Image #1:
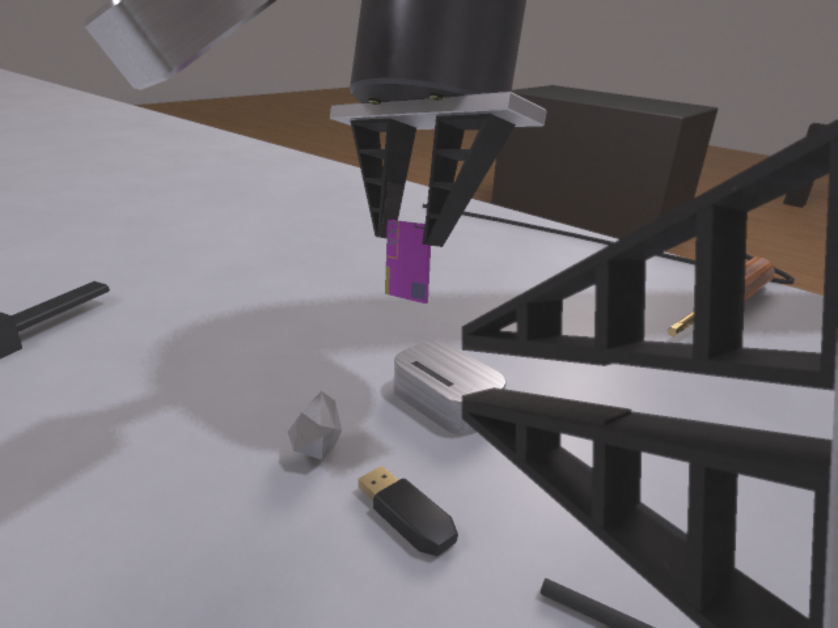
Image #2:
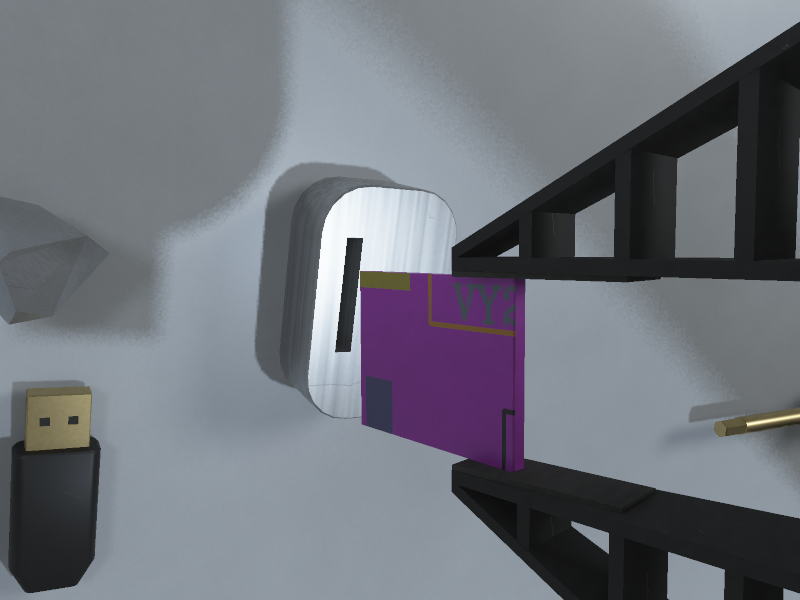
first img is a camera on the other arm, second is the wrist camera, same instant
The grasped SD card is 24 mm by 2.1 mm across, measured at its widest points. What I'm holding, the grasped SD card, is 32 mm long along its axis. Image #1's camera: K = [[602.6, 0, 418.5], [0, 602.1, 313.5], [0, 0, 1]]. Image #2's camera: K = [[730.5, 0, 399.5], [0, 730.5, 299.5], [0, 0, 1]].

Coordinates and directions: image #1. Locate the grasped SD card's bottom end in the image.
[405, 298]
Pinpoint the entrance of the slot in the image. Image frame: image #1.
[432, 373]
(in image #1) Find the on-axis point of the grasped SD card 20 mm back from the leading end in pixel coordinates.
[407, 251]
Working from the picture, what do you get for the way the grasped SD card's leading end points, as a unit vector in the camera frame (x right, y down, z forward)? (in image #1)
[-0.05, 0.97, 0.22]
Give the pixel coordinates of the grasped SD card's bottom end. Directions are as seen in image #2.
[365, 347]
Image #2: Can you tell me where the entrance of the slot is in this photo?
[348, 295]
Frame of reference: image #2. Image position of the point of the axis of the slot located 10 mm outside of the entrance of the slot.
[368, 307]
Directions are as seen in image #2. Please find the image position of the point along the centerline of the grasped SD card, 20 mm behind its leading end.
[452, 363]
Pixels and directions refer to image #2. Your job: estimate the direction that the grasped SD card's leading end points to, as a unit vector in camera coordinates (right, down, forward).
[-0.63, -0.06, 0.78]
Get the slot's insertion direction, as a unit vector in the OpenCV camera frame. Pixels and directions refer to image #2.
[-0.47, -0.24, 0.85]
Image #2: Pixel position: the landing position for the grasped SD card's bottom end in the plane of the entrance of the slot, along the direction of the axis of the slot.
[275, 285]
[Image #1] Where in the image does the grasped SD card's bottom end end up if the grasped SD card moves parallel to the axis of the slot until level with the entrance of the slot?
[401, 384]
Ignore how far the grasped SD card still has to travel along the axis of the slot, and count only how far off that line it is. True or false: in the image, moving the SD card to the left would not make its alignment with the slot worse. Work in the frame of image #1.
False
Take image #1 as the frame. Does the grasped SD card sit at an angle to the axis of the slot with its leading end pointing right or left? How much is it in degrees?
1° right
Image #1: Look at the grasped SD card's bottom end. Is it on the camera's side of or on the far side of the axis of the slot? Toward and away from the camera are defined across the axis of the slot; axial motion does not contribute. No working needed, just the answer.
Camera's side
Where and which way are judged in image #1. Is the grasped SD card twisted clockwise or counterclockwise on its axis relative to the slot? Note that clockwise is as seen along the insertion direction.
Counterclockwise
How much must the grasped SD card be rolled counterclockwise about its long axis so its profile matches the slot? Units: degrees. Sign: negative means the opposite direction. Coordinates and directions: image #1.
-2
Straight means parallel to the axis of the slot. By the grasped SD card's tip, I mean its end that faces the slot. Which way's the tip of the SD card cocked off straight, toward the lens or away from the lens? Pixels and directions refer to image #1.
Toward
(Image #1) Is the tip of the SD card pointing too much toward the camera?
Yes
